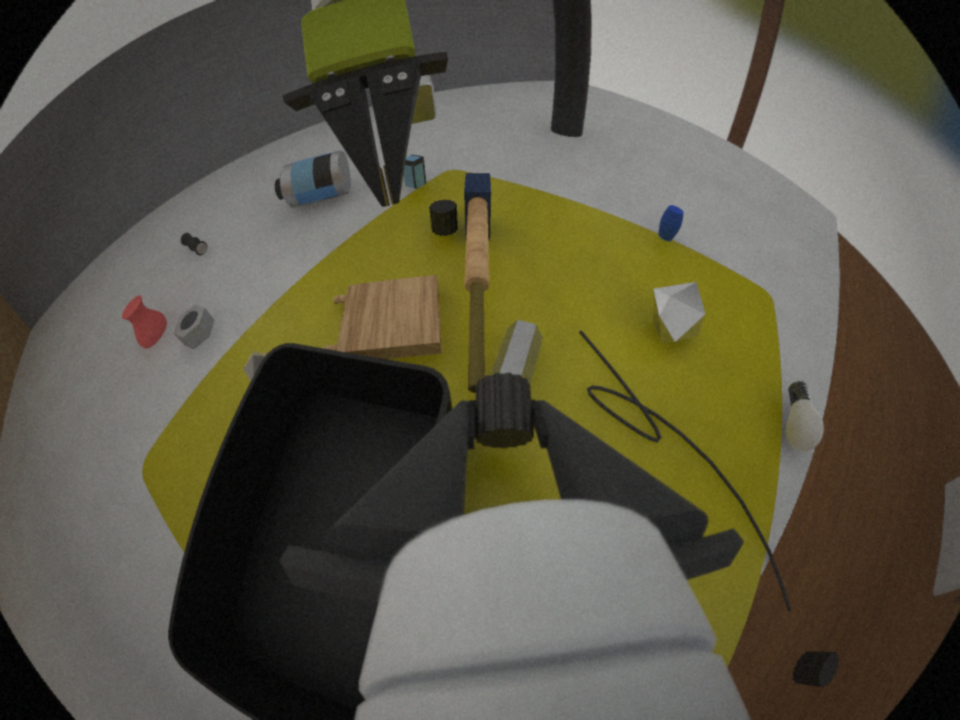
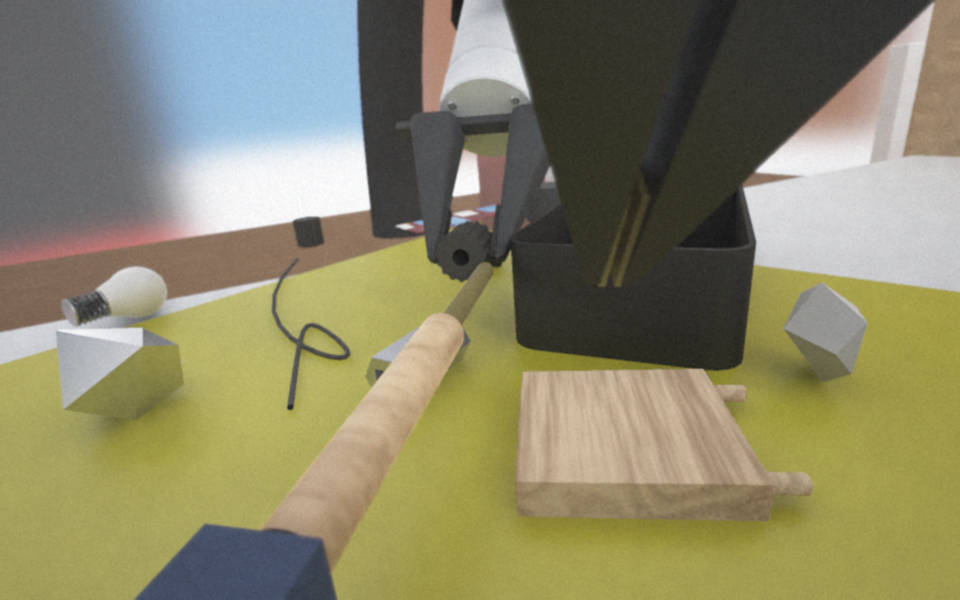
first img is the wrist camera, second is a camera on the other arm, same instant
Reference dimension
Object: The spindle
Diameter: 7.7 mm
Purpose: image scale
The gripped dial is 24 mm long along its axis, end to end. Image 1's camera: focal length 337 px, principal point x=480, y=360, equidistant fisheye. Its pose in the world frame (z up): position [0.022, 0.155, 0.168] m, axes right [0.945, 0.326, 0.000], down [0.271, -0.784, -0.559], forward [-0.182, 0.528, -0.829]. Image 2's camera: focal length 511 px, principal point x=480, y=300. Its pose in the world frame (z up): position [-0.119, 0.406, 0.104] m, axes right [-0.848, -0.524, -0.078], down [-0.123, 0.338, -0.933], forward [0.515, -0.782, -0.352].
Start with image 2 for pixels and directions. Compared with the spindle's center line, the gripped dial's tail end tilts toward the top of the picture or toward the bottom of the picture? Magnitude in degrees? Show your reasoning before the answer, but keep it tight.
Leading end at x=460, y=257
20 mm back along its center line: x=471, y=246
If it were straight, that would be at x=471, y=245
The difference has a component of 0.2 px toward the bottom of the picture
At about 2.0 px/mm, that's 0.2 / 2.0 = 0.1 mm
Its tail end leans asin(0.1 / 20) = 0° that way
Answer: 0 degrees

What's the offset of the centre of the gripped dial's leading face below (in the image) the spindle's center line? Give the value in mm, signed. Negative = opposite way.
-4.6

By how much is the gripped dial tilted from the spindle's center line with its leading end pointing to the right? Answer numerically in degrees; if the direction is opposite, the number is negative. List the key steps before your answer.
Leading end at x=460, y=257
20 mm back along its center line: x=471, y=246
If it were straight, that would be at x=471, y=245
The difference has a component of 0.1 px to the right
At about 2.02 px/mm, that's 0.1 / 2.02 = 0.0 mm
Its tail end leans asin(0.0 / 20) = 0° that way
Answer: 0
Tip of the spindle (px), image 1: x=476, y=389
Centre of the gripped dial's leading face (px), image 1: x=502, y=386
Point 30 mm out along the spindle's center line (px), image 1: x=476, y=454
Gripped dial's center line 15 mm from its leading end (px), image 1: x=503, y=418
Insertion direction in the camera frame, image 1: [0.00, -0.83, 0.56]
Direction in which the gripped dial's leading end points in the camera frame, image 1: [0.00, -0.83, 0.55]
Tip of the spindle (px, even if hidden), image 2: x=485, y=270
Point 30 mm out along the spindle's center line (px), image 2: x=498, y=251
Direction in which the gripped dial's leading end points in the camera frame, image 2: [-0.22, 0.35, -0.91]
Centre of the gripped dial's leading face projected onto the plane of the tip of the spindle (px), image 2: x=459, y=258
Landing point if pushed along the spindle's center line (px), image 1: x=502, y=383
